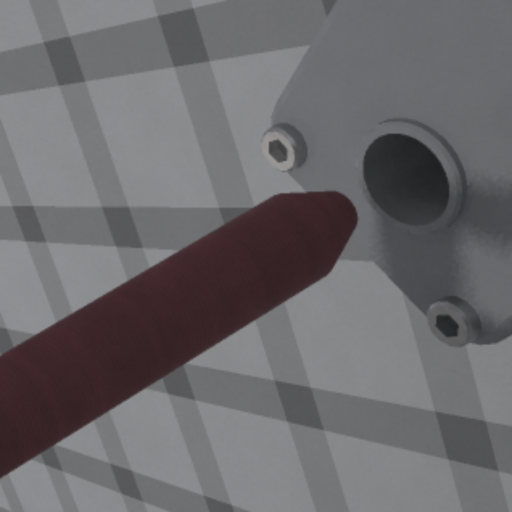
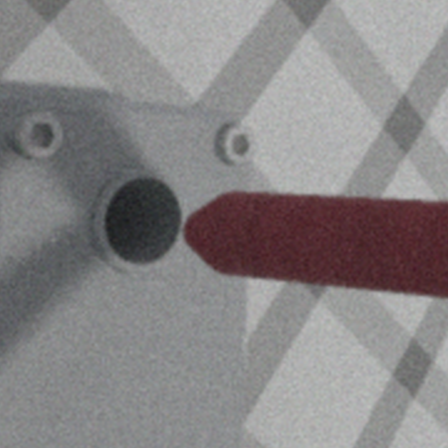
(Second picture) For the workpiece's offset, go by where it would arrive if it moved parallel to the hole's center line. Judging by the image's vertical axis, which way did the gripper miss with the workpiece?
Down
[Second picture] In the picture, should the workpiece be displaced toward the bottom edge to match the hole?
No
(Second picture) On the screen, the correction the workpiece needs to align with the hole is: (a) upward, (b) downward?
(a) upward
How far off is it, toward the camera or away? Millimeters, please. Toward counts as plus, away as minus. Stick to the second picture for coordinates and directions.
-1 mm
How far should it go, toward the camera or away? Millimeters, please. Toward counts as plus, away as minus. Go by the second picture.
+1 mm
